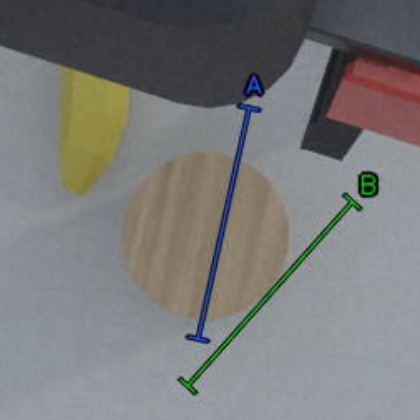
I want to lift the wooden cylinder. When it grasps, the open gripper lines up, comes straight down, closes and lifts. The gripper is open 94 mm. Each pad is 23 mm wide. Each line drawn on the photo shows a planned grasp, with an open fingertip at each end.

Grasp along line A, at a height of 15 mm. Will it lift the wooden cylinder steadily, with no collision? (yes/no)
yes
